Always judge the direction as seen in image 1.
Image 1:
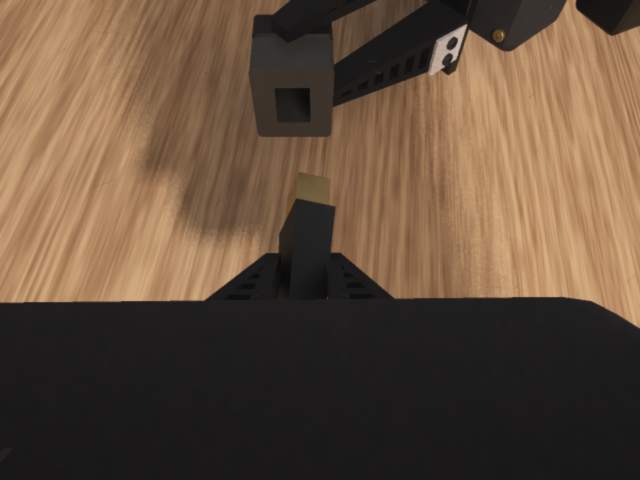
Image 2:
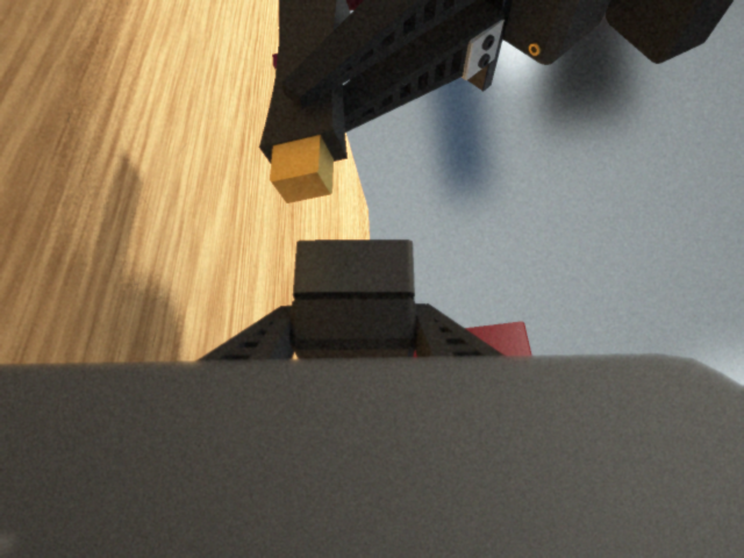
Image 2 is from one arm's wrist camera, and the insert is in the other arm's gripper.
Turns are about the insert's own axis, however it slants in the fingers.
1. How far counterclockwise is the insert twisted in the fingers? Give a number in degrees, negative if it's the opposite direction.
-16
